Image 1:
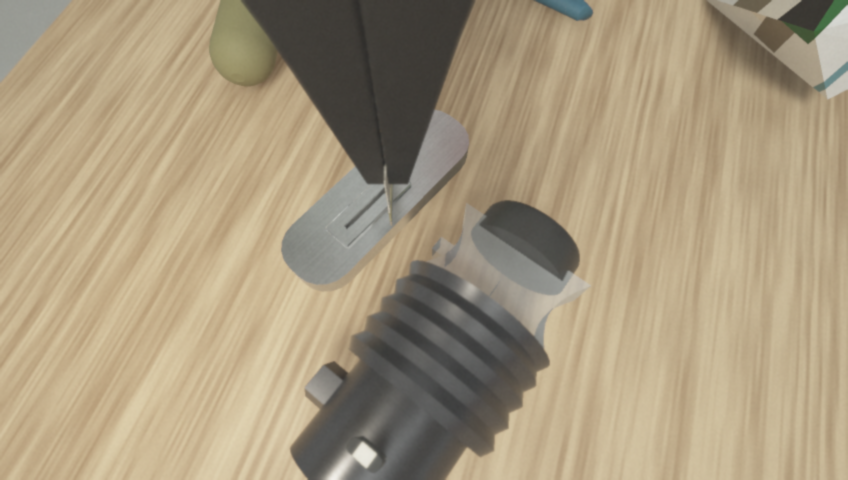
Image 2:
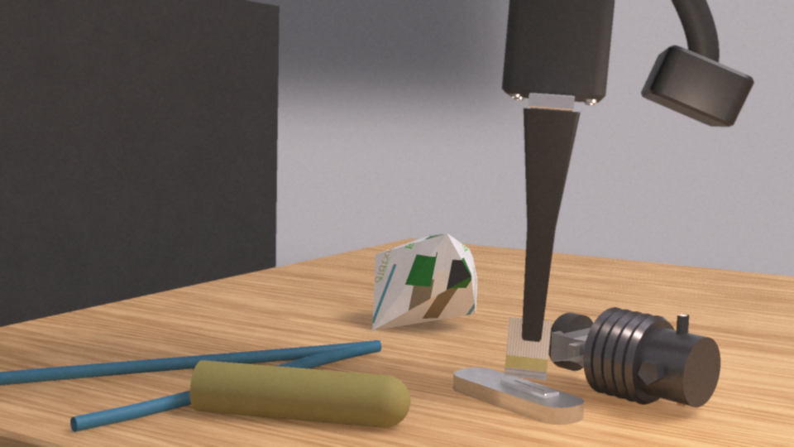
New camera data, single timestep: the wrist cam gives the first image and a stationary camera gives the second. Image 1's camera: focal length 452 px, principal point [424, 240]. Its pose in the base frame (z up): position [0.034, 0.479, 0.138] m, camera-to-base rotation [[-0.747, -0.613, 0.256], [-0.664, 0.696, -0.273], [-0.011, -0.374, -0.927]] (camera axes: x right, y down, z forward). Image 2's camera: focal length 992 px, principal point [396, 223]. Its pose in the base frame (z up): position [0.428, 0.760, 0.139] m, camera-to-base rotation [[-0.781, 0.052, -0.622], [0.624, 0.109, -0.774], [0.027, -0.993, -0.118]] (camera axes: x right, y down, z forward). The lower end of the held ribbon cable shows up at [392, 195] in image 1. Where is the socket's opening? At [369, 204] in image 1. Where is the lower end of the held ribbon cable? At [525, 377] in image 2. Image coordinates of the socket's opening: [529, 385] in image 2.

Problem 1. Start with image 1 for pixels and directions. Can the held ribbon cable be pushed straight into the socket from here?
Not yet. Tilt the held ribbon cable's top 3° farther from the camera, pivoting on its bottom. Twist it 41° clockwise, as seen from its top. Shift the held ribbon cable 7.7 mm left and 0.6 mm closer to the camera. Then guide it straight in.
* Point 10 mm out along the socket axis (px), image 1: [365, 189]
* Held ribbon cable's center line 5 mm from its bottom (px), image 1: [391, 188]
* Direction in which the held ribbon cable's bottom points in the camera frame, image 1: [-0.01, 0.33, 0.94]
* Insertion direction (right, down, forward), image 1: [0.01, 0.37, 0.93]
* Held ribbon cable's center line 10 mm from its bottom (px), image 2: [526, 357]
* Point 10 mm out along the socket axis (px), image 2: [530, 364]
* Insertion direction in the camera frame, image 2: [-0.03, 0.99, 0.12]
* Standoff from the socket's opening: 1.6 mm
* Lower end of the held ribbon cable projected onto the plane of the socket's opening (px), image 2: [524, 380]
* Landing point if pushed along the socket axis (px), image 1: [392, 198]

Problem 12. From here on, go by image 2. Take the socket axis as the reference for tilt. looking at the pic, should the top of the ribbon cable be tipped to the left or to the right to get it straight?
left

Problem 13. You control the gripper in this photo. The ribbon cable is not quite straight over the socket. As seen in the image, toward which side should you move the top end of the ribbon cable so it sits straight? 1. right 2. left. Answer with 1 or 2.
2
